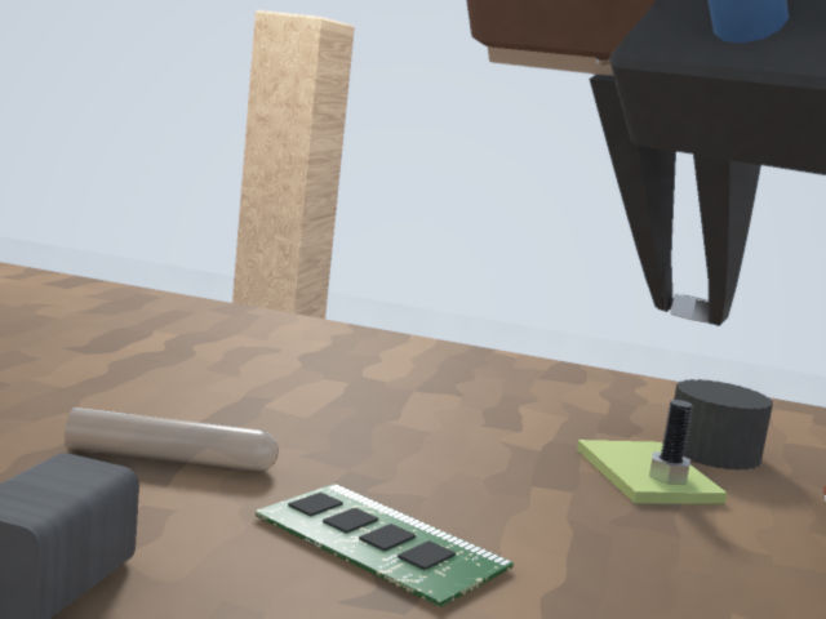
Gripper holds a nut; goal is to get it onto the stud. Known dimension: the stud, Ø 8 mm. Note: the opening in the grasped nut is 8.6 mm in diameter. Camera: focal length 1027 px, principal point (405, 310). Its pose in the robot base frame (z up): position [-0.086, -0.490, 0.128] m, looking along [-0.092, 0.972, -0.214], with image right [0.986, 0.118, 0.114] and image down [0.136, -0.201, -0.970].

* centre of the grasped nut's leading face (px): (690, 318)
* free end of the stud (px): (681, 403)
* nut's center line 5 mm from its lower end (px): (693, 303)
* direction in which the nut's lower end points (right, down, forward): [-0.20, 0.97, 0.13]
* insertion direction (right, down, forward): [-0.11, 0.97, 0.21]
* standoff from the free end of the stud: 34 mm
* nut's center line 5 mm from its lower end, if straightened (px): (692, 303)
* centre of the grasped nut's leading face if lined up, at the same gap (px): (698, 308)
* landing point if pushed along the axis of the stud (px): (672, 417)

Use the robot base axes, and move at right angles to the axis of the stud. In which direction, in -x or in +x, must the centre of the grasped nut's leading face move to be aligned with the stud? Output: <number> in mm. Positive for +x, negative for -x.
6

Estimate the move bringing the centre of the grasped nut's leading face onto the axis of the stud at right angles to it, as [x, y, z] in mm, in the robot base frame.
[5.5, 19.1, 0.0]

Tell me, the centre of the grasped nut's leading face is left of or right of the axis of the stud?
left

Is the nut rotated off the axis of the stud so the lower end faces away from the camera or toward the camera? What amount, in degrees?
toward, 6°

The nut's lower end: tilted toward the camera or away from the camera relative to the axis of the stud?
toward

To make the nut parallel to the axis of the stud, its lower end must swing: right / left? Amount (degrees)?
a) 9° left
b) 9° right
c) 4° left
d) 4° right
d

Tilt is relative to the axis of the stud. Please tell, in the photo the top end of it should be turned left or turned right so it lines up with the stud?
left

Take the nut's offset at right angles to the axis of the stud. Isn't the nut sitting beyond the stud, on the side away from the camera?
No

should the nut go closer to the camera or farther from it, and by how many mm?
farther from the camera, 20 mm

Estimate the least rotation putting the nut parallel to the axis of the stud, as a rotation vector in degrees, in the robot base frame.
[6, -5, 0]

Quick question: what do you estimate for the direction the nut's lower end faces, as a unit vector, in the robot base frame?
[-0.08, -0.10, -0.99]

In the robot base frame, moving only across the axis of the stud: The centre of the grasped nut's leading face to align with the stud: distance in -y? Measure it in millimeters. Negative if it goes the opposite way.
-19
